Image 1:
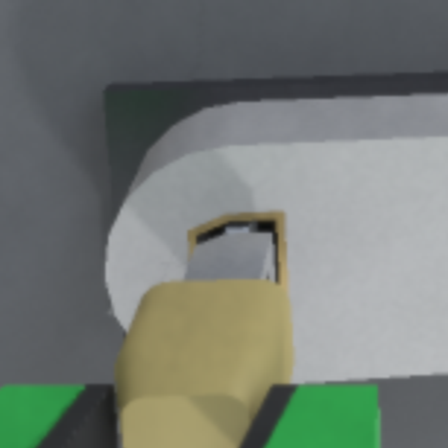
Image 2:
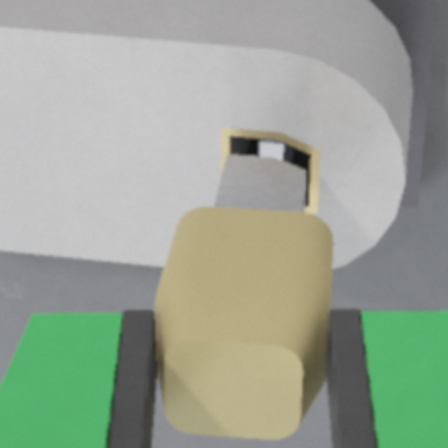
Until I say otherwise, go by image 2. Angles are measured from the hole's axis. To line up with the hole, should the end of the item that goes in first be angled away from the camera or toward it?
toward

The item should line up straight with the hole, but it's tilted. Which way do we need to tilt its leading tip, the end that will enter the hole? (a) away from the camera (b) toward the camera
b

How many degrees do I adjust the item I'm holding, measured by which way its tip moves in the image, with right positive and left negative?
2°
